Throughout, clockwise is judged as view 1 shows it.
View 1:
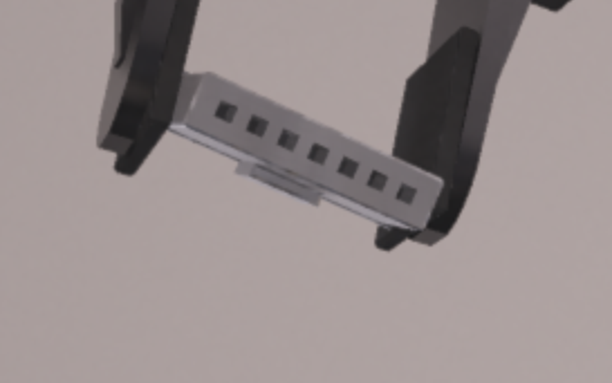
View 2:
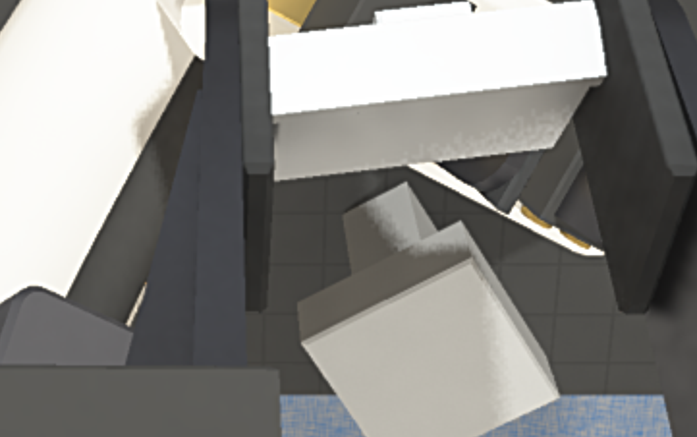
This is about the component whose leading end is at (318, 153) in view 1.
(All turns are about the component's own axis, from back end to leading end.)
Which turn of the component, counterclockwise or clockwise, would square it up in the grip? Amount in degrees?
7° counterclockwise
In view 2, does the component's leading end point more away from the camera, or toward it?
Away
